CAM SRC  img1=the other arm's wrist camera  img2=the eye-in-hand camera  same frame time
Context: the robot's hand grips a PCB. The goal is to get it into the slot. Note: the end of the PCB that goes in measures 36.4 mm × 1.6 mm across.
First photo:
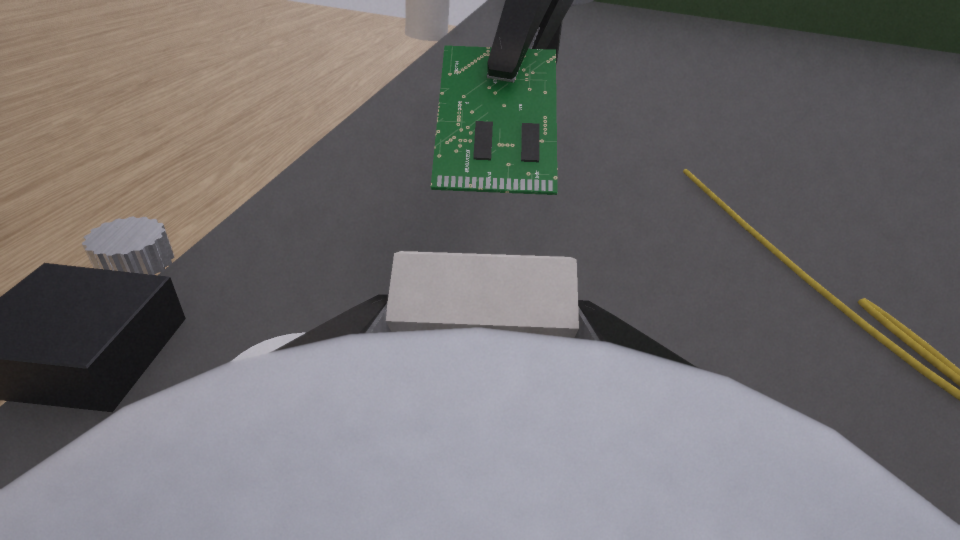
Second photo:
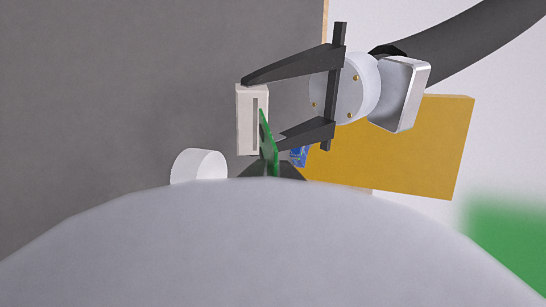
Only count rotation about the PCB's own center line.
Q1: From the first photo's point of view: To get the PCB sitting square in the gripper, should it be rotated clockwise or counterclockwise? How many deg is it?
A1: Counterclockwise, 1 deg
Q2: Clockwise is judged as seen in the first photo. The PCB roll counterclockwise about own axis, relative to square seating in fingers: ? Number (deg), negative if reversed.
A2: -1
